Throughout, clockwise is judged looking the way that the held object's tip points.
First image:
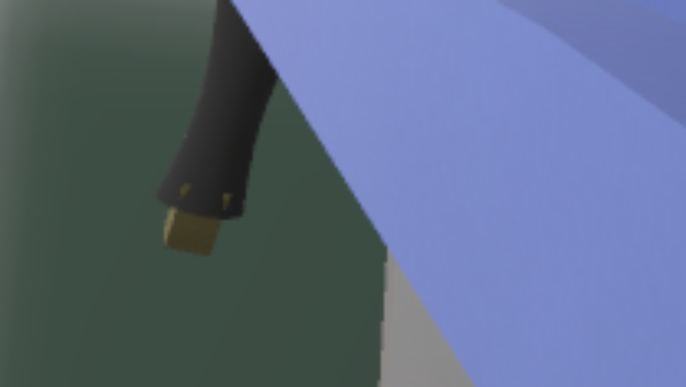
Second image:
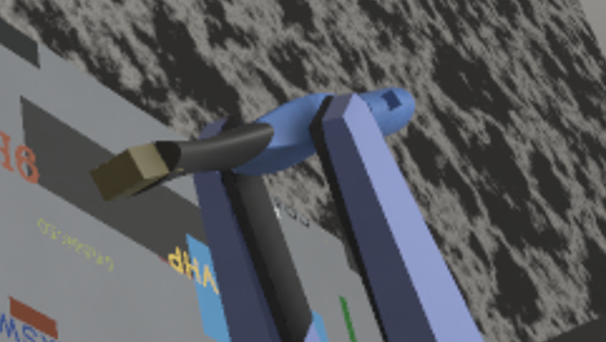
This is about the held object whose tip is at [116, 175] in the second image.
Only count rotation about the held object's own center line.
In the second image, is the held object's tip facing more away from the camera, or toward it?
toward
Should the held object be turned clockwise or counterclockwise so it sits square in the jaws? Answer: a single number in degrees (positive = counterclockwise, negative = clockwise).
+18
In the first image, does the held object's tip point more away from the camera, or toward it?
away
